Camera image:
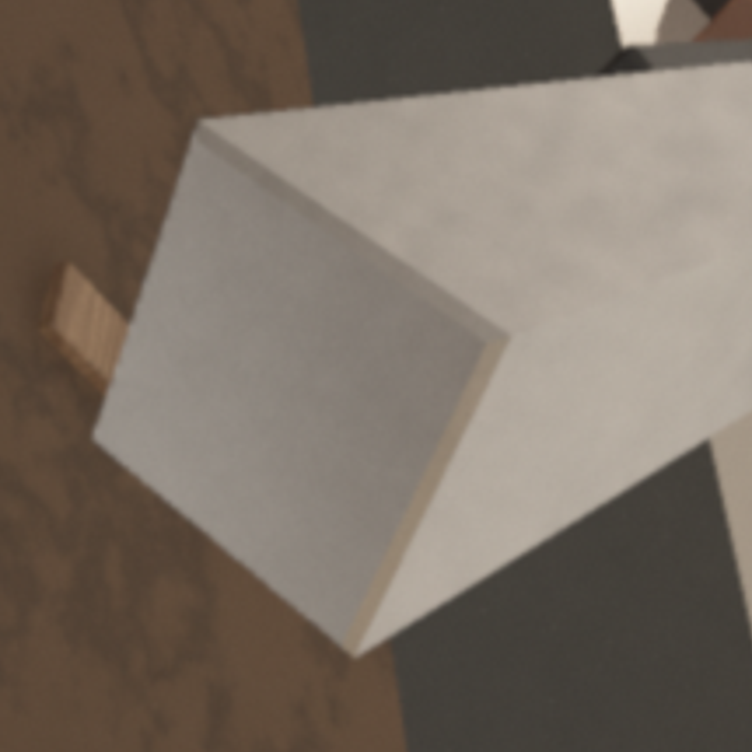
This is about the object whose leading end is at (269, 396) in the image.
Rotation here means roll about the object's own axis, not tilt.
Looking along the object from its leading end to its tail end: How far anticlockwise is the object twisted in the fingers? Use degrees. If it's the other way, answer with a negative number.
19

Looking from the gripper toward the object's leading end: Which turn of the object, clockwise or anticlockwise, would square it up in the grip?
Anticlockwise
